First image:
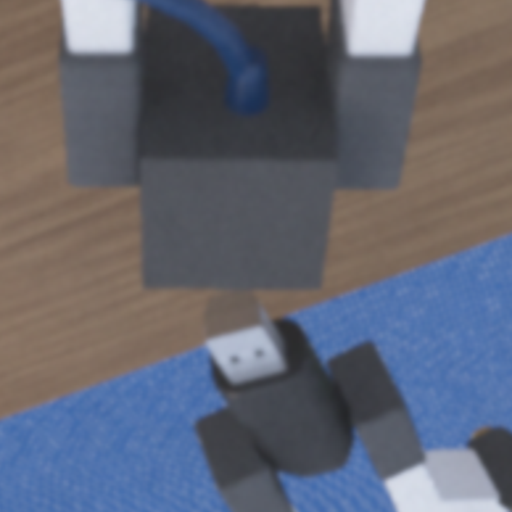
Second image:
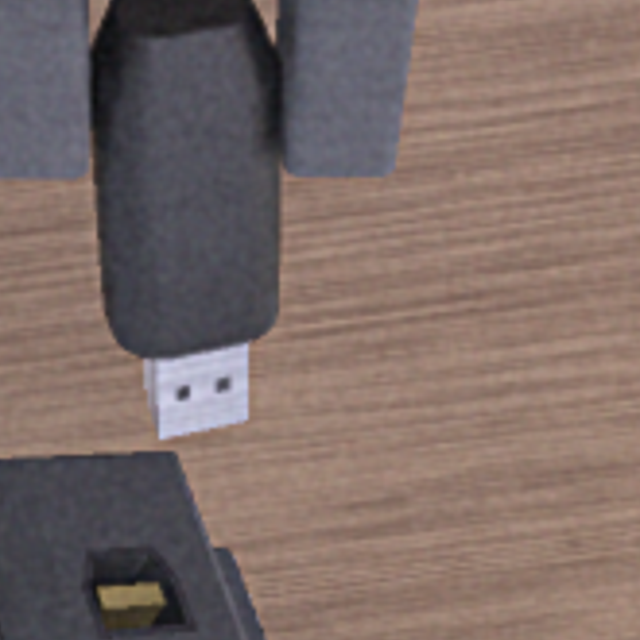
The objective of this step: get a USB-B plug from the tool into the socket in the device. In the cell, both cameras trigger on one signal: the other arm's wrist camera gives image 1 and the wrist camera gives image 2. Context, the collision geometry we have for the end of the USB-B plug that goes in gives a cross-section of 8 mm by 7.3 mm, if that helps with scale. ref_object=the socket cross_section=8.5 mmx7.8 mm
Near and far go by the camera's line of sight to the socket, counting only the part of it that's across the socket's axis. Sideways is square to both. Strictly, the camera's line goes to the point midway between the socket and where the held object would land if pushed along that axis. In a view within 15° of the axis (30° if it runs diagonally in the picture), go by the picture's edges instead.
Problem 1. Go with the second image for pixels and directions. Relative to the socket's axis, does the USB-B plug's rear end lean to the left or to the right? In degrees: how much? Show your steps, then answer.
Tip at [192, 401]
30 mm back along its center line: [186, 151]
If it were straight, that would be at [329, 170]
The difference has a component of 131.1 px to the left
At about 12.73 px/mm, that's 131.1 / 12.73 = 10.3 mm
Its rear end leans asin(10.3 / 30) = 20° that way, so its tip points to the right
So: 20° left

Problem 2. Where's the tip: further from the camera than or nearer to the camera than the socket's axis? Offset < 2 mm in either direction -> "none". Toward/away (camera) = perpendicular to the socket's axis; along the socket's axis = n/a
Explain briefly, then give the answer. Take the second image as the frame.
The second image: tip at [192, 401], socket at [134, 591]
The first image: tip at [230, 312], socket at [238, 241]
Let g be the gap along the axis, d the offset away from the second image's camera, and s the offset to the right in the second image
s ≈ -4.4 mm
In the second image it looks 16.8 mm out along the axis: 0.63 g + 0.78 d + 0.02 s = 16.8
In the first image it looks 9.6 mm out along the axis: 0.68 g - 0.49 d + 0.54 s = 9.6
Solving: g = 21.0 mm, d = 4.7 mm
So: Further

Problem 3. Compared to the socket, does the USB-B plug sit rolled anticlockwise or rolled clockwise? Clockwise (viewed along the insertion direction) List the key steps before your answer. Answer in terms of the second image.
Across its tip, its midline runs from [149, 410] to [235, 392]
Matched to the socket, that would run from [150, 413] to [234, 389]
So it's rolled about 4° clockwise
So: Clockwise
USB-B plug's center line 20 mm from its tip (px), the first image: [274, 381]
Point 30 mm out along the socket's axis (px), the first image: [229, 392]
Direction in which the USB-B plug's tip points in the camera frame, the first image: [-0.35, -0.56, -0.75]
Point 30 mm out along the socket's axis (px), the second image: [255, 397]
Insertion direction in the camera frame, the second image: [-0.31, 0.70, 0.65]
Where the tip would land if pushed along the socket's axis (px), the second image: [114, 533]
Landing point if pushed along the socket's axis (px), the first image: [236, 202]

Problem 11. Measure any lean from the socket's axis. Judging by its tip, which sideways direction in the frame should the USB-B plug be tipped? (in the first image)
Right

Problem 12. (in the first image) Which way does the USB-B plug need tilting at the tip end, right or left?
Right

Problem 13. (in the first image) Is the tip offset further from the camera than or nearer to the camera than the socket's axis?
Further

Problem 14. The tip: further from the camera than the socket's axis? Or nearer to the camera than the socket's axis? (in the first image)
Further

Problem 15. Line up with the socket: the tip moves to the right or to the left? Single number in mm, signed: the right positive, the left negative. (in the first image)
0.5
